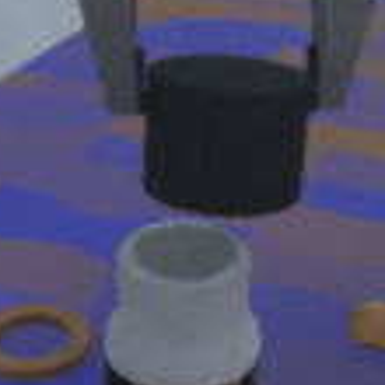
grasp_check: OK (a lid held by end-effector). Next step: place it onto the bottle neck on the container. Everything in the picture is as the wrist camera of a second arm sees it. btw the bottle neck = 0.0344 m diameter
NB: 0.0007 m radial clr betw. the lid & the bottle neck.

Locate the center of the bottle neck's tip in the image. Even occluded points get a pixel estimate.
[184, 250]
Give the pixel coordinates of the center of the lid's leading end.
[222, 188]
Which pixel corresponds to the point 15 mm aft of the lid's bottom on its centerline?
[226, 131]
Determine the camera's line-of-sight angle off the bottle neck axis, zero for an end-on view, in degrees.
60
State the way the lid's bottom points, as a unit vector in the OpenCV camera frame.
[-0.08, 0.93, 0.36]
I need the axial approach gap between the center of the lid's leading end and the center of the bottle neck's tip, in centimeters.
1.86
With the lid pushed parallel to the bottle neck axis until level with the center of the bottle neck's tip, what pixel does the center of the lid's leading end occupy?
[219, 252]
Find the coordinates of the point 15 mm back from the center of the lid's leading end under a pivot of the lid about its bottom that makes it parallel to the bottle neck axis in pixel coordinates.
[223, 134]
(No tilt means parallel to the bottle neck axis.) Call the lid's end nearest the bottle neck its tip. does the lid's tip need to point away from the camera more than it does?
yes
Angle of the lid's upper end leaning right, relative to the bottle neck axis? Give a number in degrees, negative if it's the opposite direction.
2
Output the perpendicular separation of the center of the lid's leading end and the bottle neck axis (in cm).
0.93
